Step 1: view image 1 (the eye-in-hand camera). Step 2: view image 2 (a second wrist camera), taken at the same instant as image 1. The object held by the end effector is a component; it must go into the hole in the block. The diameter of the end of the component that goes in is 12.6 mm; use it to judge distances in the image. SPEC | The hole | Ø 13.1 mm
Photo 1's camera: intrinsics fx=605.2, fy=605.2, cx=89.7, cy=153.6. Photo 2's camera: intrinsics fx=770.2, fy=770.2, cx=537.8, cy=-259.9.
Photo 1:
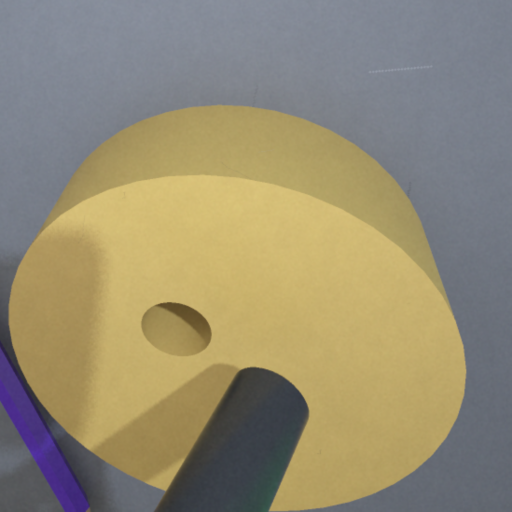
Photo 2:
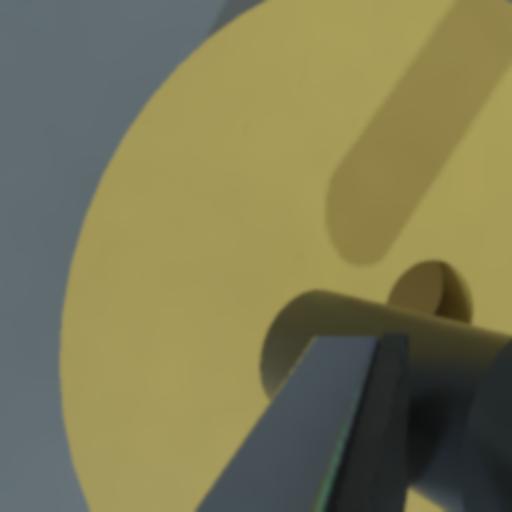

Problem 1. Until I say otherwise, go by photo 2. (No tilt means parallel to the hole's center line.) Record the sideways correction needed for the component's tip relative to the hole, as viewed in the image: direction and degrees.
Right, 19°
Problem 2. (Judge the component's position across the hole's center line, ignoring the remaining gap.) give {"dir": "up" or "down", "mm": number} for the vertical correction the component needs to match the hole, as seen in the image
{"dir": "up", "mm": 1}
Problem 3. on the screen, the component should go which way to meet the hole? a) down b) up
b
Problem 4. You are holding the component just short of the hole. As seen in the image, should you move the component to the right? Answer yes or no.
Yes
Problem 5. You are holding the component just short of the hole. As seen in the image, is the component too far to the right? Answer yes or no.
No
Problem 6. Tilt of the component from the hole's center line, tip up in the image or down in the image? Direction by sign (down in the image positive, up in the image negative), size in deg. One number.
2
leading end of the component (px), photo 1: (272, 394)
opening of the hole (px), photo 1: (175, 329)
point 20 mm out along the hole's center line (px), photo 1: (156, 419)
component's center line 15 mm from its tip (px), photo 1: (234, 466)
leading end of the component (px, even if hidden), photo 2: (306, 348)
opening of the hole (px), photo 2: (429, 313)
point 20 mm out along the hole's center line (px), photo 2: (453, 341)
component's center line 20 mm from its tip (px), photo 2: (372, 375)
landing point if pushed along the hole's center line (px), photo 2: (305, 331)
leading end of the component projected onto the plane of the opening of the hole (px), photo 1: (273, 343)
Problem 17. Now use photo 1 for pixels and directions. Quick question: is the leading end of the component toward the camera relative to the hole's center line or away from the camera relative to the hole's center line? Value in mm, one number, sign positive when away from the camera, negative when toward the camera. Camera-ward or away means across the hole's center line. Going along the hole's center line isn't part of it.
-1
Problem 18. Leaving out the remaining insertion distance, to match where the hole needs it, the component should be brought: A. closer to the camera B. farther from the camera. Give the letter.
B
